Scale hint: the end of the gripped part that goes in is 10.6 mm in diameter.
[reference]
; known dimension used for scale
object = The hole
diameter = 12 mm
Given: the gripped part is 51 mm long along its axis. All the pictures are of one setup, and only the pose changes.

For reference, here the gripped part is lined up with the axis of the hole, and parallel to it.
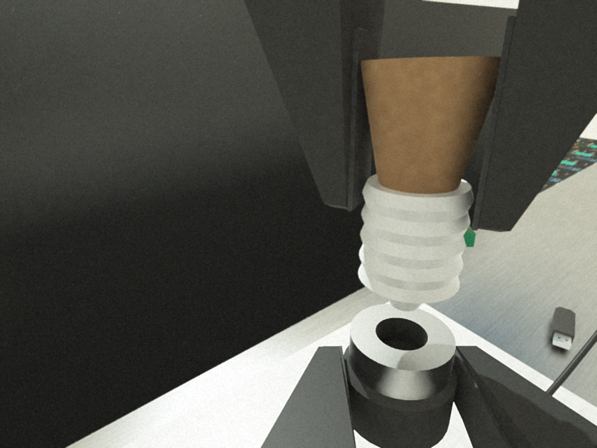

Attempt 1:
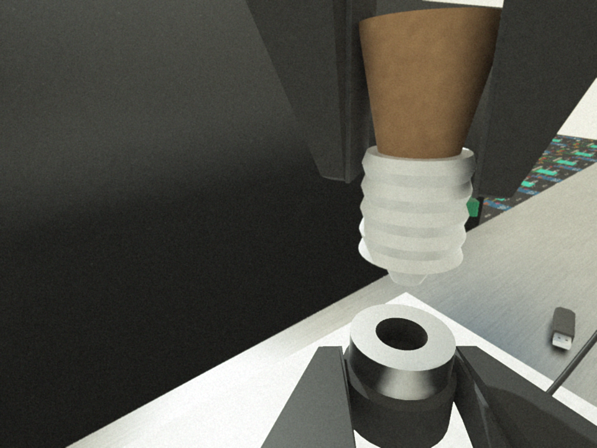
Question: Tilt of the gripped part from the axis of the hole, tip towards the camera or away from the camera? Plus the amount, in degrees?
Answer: 0 degrees
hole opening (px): (401, 333)
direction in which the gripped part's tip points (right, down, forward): [0.02, 0.93, 0.36]

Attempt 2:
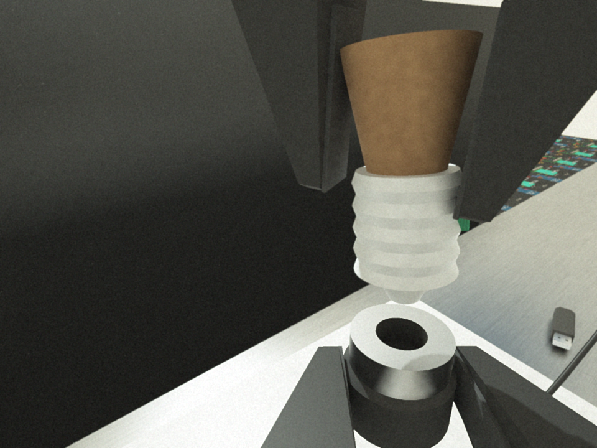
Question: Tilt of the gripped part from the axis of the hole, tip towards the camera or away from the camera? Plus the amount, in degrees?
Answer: towards, 3 degrees
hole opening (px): (401, 333)
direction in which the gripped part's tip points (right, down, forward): [0.07, 0.95, 0.29]

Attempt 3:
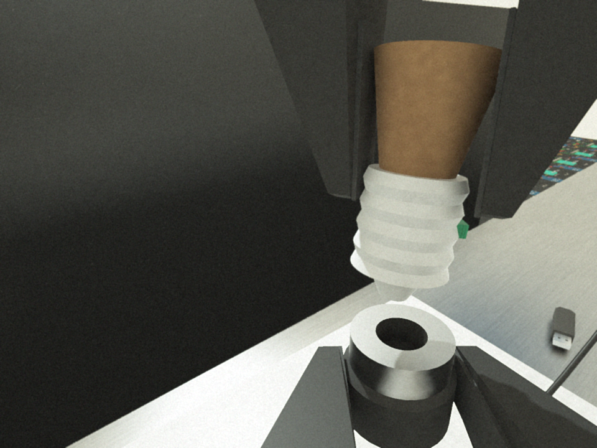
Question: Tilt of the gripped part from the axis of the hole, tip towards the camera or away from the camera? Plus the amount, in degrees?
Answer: towards, 7 degrees
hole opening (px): (401, 333)
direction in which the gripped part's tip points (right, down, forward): [-0.10, 0.95, 0.29]

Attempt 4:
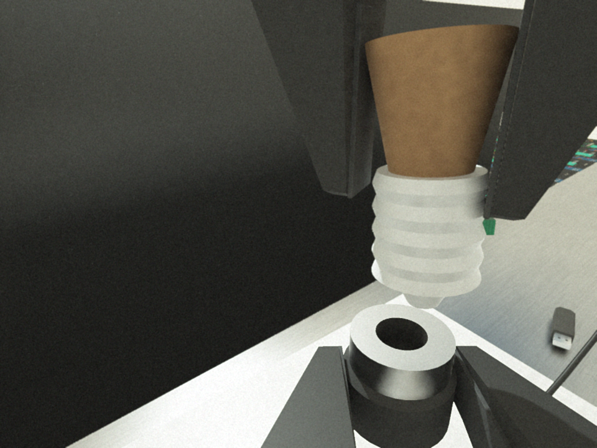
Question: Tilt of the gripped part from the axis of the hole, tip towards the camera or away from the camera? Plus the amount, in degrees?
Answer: towards, 3 degrees
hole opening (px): (401, 333)
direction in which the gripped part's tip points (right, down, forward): [0.05, 0.95, 0.31]
